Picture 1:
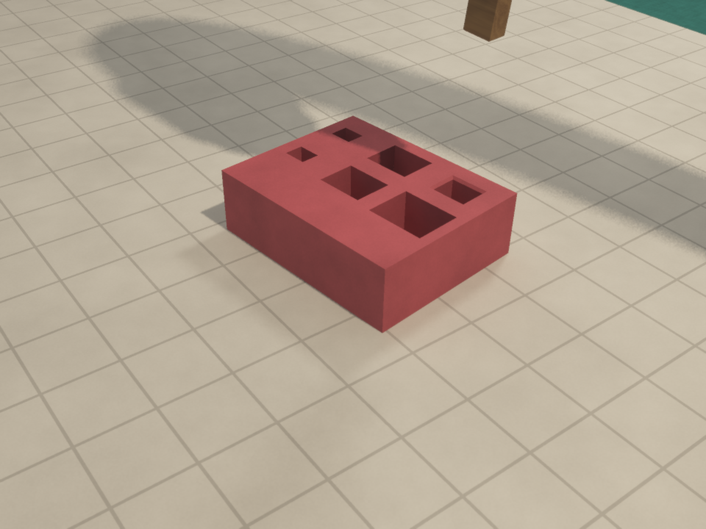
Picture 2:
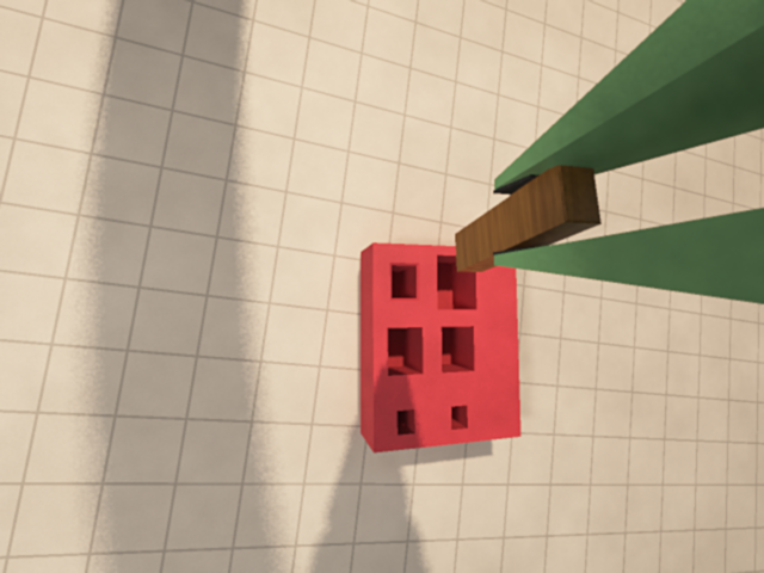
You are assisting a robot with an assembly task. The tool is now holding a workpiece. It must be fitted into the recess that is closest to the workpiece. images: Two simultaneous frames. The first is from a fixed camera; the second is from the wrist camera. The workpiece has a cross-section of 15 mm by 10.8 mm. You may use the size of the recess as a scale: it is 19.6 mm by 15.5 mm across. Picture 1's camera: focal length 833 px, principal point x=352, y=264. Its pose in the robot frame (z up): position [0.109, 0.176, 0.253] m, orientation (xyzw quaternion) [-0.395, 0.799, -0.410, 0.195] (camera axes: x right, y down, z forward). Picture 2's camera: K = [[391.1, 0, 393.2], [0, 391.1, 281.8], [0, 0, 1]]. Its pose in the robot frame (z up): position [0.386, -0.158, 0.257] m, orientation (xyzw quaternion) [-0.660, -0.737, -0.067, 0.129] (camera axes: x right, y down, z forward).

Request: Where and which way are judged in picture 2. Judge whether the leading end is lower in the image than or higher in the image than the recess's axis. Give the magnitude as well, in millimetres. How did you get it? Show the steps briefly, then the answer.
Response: Leading end at x=468, y=253, recess at x=404, y=281
Gap along the axis ≈ 82.4 mm
Pushed straight in, it lands at x=403, y=273
Its miss has a component of 8.5 px up in the image
Scale that way ≈ 1.69 px/mm
Offset = 8.5 / 1.69 = 5.0 mm
So: 5.0 mm higher

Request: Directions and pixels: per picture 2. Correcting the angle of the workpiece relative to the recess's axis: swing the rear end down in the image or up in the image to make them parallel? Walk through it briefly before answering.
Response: Leading end at x=468, y=253
50 mm back along its center line: x=550, y=208
If it were straight, that would be at x=554, y=226
The difference has a component of 18.0 px up in the image
At about 3.72 px/mm, that's 18.0 / 3.72 = 4.8 mm
Its rear end leans asin(4.8 / 50) = 6° that way, so its leading end points down in the image
So: down

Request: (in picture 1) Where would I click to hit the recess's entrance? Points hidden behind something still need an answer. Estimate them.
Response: x=457, y=189

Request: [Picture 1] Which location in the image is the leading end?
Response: x=483, y=33

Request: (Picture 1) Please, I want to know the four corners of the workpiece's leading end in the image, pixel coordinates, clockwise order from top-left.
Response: x=464, y=30, x=478, y=25, x=502, y=36, x=488, y=41

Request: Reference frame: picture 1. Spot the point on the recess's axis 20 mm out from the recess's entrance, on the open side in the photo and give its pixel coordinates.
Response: x=461, y=154

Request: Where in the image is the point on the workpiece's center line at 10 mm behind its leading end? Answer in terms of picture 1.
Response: x=487, y=11

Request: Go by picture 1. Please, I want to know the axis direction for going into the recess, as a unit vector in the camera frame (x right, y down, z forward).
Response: [-0.01, 0.81, 0.59]

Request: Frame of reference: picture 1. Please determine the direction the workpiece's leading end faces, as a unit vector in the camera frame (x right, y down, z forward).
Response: [-0.09, 0.77, 0.63]

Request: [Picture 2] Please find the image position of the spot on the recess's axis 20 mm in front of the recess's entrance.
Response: x=416, y=279

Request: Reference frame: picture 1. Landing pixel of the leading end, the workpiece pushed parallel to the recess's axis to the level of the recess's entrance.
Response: x=466, y=192
